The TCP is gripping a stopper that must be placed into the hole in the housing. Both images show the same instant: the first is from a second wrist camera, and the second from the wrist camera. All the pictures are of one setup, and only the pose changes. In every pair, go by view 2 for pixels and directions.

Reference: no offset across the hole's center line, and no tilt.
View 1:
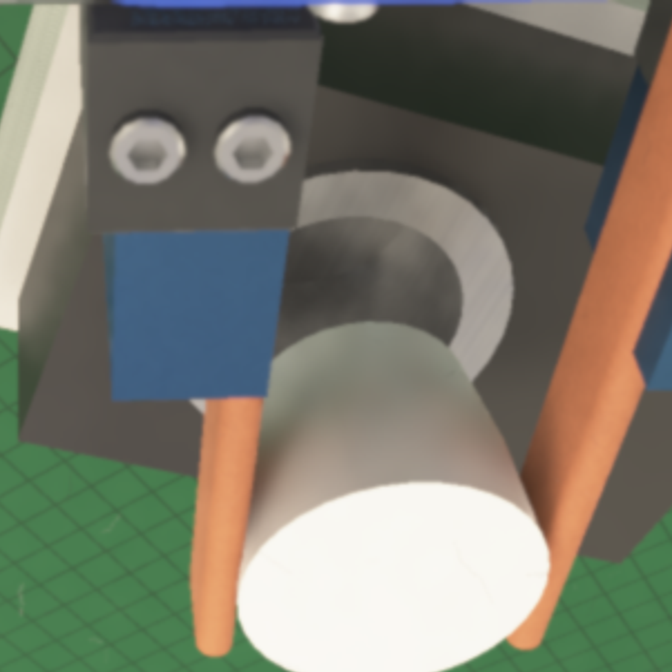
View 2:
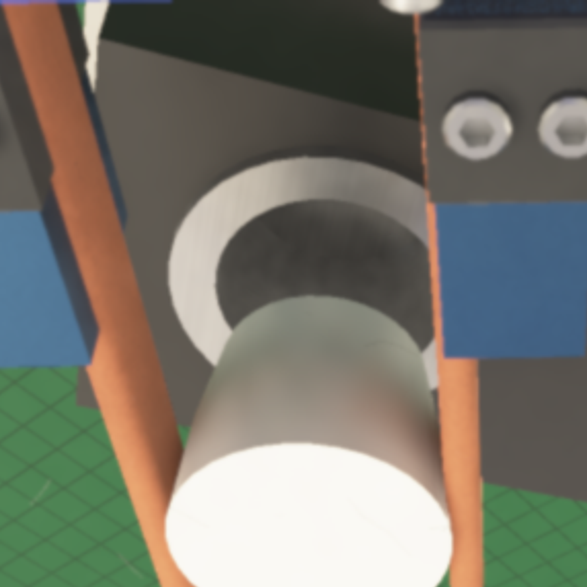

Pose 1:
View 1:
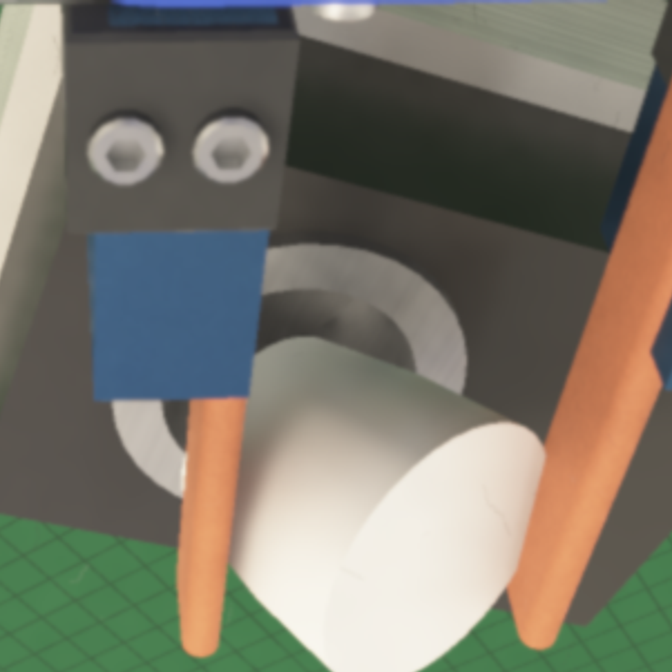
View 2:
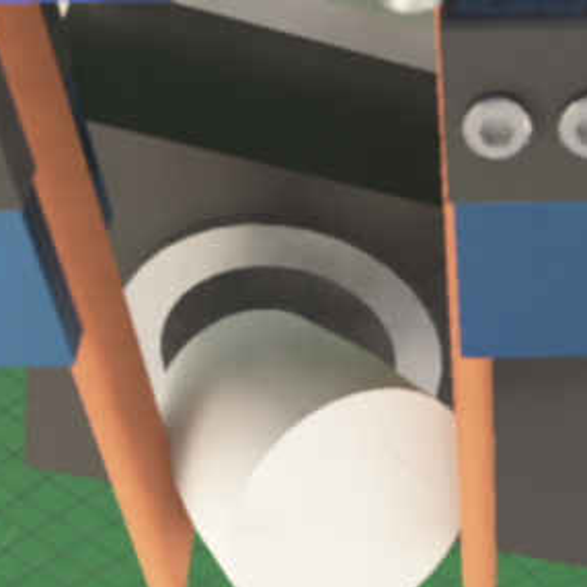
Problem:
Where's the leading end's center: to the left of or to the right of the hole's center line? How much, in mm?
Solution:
3 mm left

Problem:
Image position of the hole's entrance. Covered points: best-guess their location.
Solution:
(279,361)

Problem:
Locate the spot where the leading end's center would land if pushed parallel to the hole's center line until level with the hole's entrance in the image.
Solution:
(255,361)

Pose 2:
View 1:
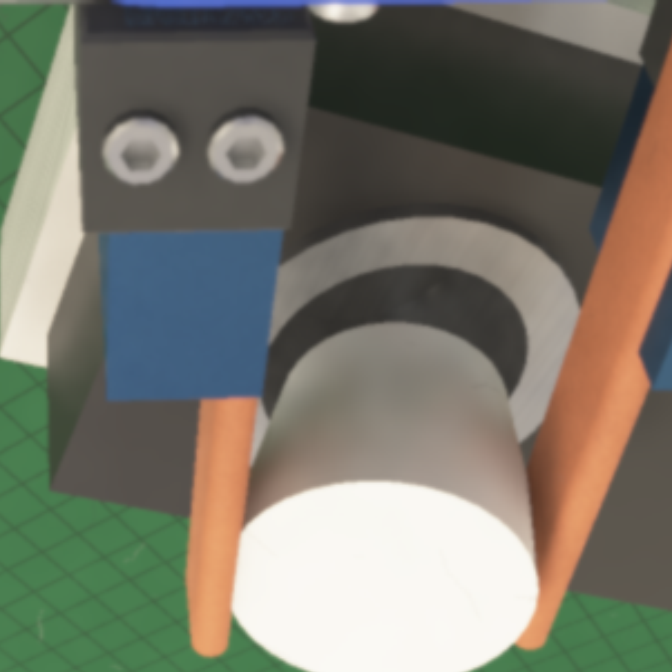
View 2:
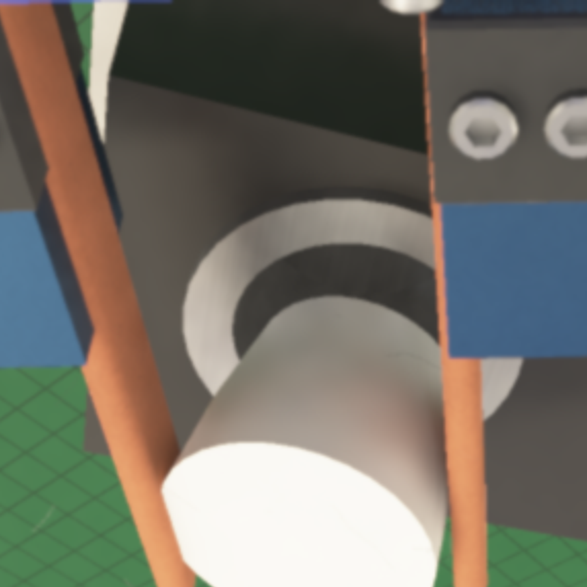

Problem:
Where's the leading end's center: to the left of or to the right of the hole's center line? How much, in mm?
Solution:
1 mm right

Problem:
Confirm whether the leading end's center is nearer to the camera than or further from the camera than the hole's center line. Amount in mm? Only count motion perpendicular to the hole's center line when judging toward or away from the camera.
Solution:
4 mm further

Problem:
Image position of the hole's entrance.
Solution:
(356,342)

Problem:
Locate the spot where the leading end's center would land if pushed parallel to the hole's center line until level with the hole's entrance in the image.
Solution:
(359,363)
